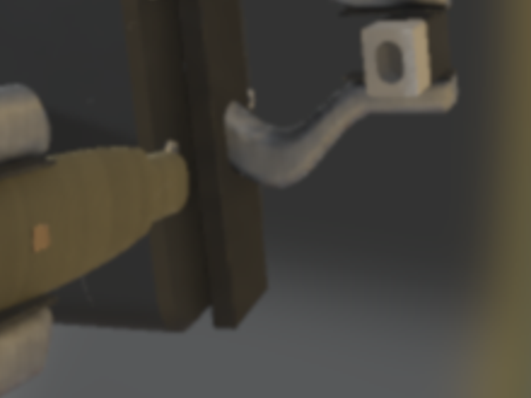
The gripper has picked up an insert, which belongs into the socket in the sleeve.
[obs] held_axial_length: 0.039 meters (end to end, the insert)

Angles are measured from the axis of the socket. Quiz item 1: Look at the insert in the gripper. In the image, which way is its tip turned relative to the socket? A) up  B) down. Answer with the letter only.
B

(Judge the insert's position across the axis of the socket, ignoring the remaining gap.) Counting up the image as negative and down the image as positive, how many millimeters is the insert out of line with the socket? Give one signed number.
+1 mm

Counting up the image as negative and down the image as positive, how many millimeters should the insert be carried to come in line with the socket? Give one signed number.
-1 mm

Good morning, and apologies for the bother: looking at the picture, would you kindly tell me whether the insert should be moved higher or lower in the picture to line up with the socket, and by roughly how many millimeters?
Higher, by 1 mm

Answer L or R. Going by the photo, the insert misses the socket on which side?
L
